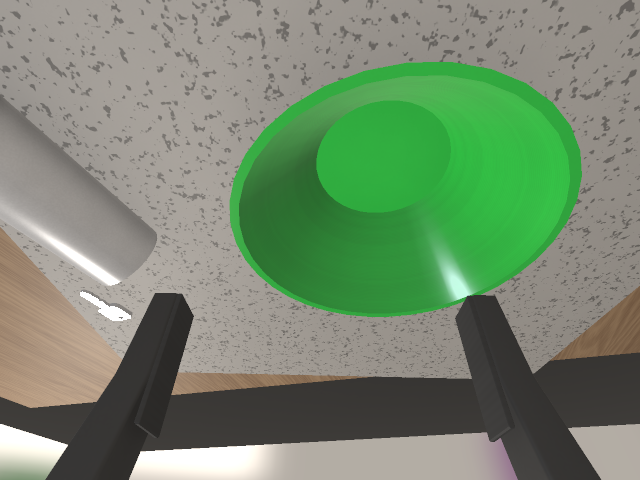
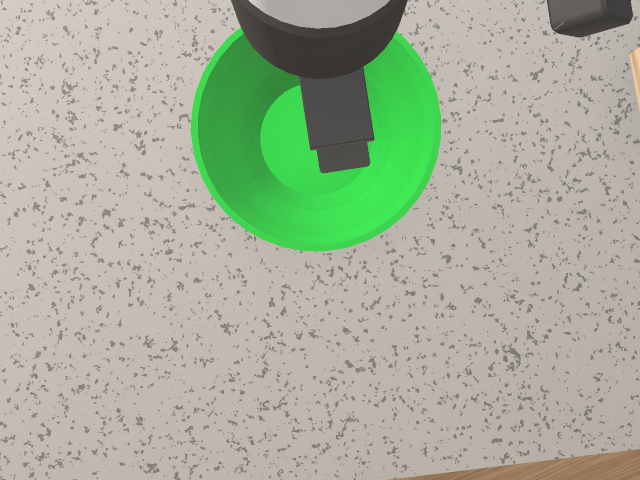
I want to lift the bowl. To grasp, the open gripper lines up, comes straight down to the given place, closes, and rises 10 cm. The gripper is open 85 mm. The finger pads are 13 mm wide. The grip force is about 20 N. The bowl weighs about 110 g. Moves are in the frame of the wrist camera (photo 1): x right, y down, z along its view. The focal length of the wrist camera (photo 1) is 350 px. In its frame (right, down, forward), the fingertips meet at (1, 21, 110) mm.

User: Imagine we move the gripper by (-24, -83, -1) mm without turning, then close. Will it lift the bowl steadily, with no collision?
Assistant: No

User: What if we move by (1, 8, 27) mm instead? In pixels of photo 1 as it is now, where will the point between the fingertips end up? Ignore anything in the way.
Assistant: (327, 312)

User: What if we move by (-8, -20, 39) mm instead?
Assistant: (304, 240)

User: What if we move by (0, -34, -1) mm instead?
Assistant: (324, 197)

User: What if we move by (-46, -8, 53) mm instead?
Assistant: (223, 267)

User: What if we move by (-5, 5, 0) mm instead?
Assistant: (307, 321)

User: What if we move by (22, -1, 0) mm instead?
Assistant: (395, 304)

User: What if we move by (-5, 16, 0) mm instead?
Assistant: (307, 358)

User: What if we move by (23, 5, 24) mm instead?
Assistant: (383, 308)
